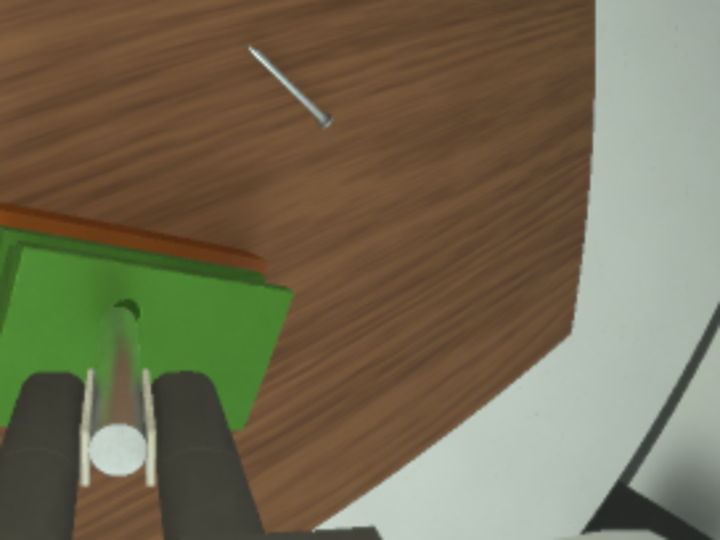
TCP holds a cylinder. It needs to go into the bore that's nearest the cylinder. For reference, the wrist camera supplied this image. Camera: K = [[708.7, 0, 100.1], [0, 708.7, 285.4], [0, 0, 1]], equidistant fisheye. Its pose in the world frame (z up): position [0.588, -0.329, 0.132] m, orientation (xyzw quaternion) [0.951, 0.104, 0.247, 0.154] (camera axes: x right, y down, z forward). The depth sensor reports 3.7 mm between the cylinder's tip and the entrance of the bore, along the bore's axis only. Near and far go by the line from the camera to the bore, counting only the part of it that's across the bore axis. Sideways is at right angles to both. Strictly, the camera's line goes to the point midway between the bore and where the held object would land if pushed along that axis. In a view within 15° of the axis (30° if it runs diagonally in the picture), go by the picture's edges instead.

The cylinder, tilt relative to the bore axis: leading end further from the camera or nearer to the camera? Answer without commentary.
Further
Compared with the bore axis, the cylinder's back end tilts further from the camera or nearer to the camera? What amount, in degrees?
26° nearer
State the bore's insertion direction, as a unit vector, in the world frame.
[0.00, 0.00, -1.00]
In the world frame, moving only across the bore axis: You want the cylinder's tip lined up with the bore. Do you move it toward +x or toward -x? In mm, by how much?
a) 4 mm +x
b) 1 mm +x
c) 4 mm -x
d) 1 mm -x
a
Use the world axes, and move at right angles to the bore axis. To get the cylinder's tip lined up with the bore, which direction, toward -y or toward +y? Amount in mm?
1 mm +y
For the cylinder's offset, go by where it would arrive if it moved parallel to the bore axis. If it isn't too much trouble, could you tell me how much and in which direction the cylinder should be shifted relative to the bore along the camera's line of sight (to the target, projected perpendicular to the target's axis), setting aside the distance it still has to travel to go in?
3 mm away from the camera
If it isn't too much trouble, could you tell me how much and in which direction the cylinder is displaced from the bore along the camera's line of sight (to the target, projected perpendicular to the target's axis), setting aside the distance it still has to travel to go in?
3 mm toward the camera
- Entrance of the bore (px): (124, 317)
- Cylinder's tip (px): (118, 324)
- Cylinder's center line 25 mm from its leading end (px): (118, 357)
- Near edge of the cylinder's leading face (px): (105, 311)
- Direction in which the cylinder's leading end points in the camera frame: [0.02, -0.23, 0.97]
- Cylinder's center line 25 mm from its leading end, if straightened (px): (169, 368)
